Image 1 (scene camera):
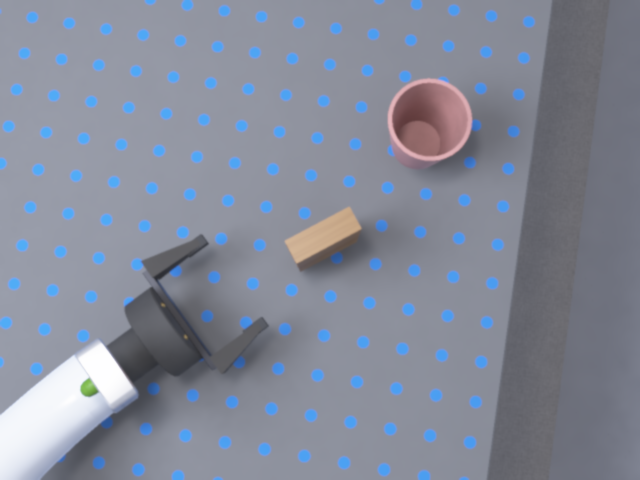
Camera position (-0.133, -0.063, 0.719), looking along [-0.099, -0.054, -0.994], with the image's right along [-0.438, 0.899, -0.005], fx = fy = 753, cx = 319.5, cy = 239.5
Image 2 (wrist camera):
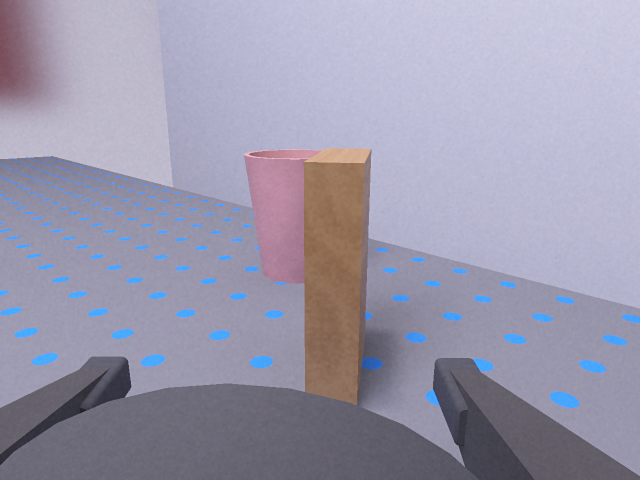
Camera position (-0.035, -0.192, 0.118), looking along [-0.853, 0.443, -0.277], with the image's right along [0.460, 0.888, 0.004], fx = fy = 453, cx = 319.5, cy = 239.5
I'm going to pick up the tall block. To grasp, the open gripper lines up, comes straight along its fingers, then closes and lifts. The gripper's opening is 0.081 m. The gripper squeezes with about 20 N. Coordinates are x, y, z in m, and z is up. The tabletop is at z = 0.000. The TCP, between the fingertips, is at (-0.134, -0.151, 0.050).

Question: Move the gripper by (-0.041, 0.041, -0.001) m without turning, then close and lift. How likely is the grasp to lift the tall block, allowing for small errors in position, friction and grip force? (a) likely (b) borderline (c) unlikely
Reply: b
